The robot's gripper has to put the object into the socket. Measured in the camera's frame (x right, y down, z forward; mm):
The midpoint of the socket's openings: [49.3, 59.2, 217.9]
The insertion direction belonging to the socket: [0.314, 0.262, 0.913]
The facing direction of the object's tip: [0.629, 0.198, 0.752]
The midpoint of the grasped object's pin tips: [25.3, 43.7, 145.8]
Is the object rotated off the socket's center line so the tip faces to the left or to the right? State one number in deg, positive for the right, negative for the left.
21
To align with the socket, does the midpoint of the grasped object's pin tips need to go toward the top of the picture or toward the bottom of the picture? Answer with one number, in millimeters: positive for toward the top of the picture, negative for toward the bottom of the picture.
4.9
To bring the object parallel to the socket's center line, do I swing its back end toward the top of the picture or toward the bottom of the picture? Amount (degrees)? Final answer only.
up, 1°
